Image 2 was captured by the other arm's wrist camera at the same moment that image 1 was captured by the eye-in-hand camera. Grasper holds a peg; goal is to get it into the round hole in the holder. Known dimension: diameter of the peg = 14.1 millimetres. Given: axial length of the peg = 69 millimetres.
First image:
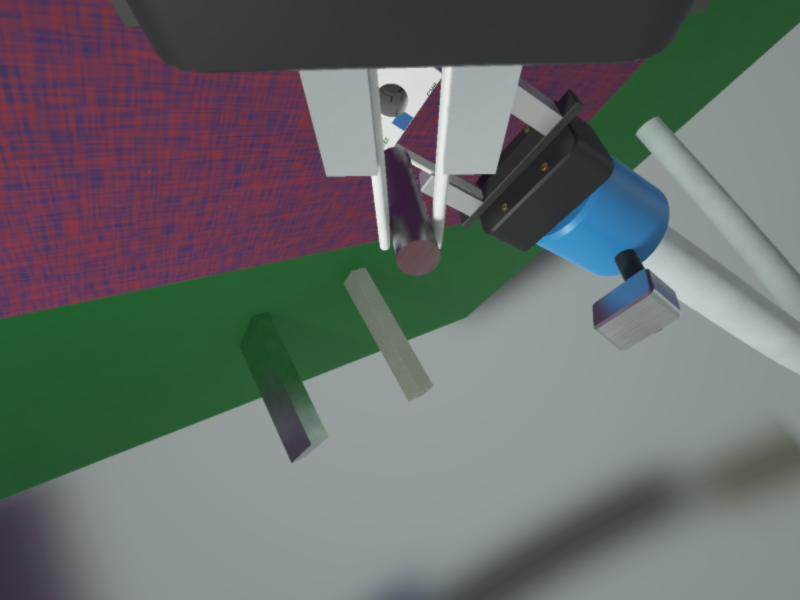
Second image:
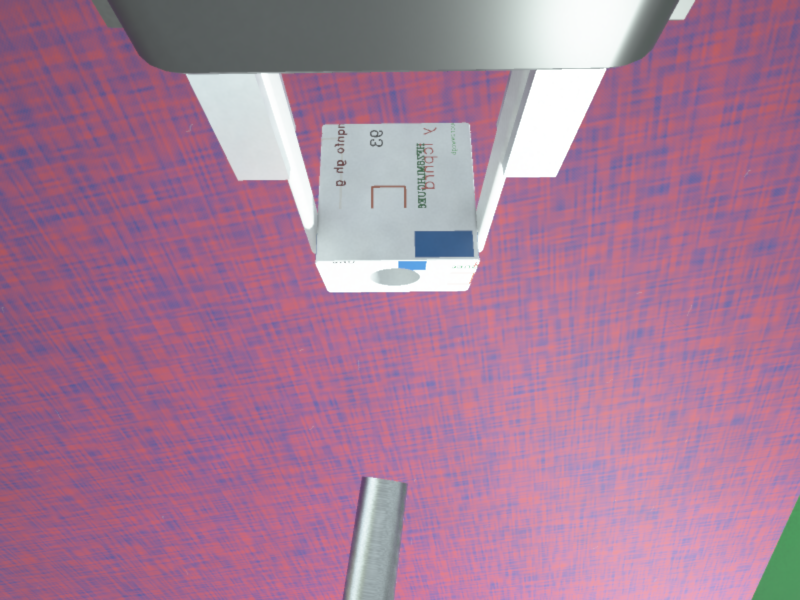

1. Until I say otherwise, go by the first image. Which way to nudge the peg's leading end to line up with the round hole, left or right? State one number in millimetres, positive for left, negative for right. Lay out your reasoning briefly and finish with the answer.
Tip at [394, 162], round hole at [391, 100]
Gap along the axis ≈ 66.3 mm
Pushed straight in, it lands at [400, 98]
Its miss has a component of 8.5 px right
Scale that way ≈ 1.89 px/mm
Offset = 8.5 / 1.89 = 4.5 mm
Answer: 4.5
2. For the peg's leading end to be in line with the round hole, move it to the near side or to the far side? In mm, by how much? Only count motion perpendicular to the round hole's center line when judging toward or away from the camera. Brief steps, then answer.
The first image: tip at [394, 162], round hole at [391, 100]
The second image: tip at [384, 480], round hole at [395, 277]
Let g be the gap along the axis, d the offset away from the first image's camera, and s the offset to the right in the first image
s ≈ 4.5 mm
In the first image it looks 24.0 mm out along the axis: 0.39 g + 0.92 d - 0.02 s = 24.0
In the second image it looks 60.9 mm out along the axis: 0.94 g - 0.16 d - 0.32 s = 60.9
Solving: g = 66.0 mm, d = -1.8 mm
Answer: Far side, 1.8 mm
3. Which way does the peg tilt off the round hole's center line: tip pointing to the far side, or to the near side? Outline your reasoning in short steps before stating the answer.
If it were straight, the peg would be seen about 30° from end-on
It's seen about 26° from end-on
Its rear end leans 30 - 26 = 4° to the near side, so its tip points to the far side
Answer: Far side
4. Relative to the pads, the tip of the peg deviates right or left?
Left
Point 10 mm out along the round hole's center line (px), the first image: [390, 108]
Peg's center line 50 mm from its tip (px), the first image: [410, 226]
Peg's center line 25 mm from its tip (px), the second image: [371, 576]
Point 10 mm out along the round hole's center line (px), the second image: [395, 304]
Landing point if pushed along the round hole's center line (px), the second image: [384, 274]
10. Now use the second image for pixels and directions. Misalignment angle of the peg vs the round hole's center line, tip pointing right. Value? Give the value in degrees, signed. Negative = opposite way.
9
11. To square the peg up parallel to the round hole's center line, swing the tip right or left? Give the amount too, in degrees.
Left, 9°
